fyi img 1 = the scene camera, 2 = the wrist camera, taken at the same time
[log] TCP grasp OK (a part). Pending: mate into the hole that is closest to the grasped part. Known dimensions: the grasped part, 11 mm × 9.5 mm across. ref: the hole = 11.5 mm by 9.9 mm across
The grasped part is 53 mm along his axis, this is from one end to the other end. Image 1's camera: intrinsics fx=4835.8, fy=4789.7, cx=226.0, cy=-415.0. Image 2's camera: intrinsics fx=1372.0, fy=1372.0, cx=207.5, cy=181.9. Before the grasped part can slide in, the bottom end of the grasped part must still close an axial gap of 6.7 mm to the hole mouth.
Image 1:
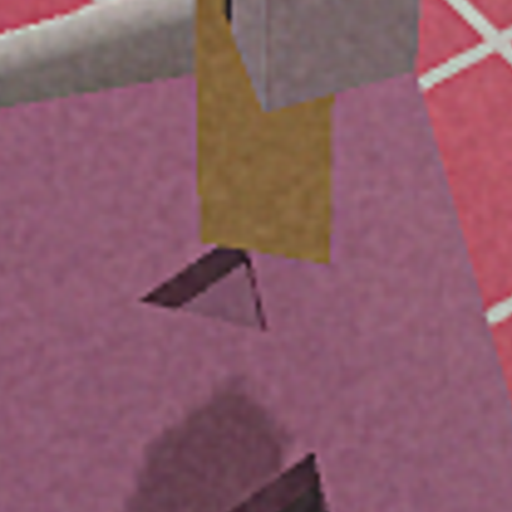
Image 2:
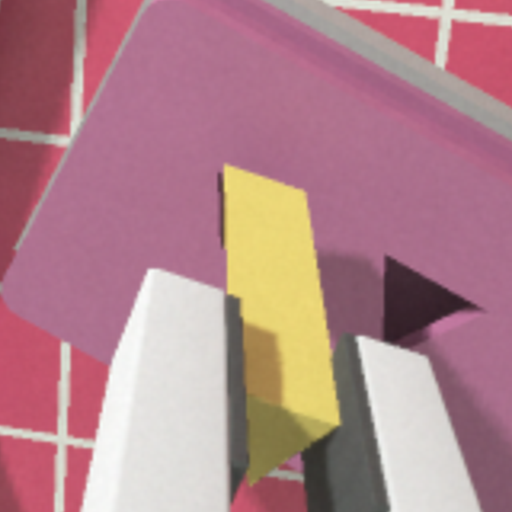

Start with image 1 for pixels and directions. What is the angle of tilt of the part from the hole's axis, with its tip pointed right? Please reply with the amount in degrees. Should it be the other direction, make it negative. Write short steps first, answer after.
Tip at (272, 222)
10 mm back along its center line: (272, 157)
If it were straight, that would be at (265, 142)
The difference has a component of 5.8 px right
At about 12.34 px/mm, that's 5.8 / 12.34 = 0.5 mm
Its tail end leans asin(0.5 / 10) = 3° that way, so its tip points left
Answer: -3
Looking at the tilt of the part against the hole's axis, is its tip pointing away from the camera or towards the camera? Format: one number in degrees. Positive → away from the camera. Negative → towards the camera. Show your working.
Tip at (272, 222)
10 mm back along its center line: (272, 157)
If it were straight, that would be at (265, 142)
The difference has a component of 14.7 px towards the camera
At about 9.19 px/mm, that's 14.7 / 9.19 = 1.6 mm
Its tail end leans asin(1.6 / 10) = 9° that way, so its tip points away from the camera
Answer: 9
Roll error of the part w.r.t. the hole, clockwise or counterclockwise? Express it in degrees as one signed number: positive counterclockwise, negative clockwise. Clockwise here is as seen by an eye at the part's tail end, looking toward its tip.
7
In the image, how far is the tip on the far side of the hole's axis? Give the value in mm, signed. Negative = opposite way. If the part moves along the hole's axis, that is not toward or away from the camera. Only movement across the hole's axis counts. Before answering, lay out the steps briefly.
Image 1: tip at (272, 222), hole at (215, 286)
Image 2: tip at (255, 198), hole at (243, 211)
Let g be the gap along the axis, d the offset away from image 1's camera, and s the offset to the right in image 1
s ≈ 5.2 mm
In image 1 it looks 4.7 mm out along the axis: 0.65 g + 0.76 d - 0.01 s = 4.7
In image 2 it looks 0.9 mm across the axis (right is positive): -0.96 d + 0.28 s = 0.9
Solving: g = 6.6 mm, d = 0.6 mm
Answer: 0.6
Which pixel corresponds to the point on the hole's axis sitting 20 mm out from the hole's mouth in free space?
(199, 127)
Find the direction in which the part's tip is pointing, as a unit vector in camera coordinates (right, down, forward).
[0.01, 0.63, 0.77]
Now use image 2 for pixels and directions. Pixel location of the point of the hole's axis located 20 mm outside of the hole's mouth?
(221, 272)
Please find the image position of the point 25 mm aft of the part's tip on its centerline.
(262, 291)
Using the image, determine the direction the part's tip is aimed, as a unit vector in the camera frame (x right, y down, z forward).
[0.00, -0.40, 0.92]
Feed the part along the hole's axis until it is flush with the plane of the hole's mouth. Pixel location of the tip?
(262, 180)
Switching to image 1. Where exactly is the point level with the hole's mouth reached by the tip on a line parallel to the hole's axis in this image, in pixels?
(277, 275)
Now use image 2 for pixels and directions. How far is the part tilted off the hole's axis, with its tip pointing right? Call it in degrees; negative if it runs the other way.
-10
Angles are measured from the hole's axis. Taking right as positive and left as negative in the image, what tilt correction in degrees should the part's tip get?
10°
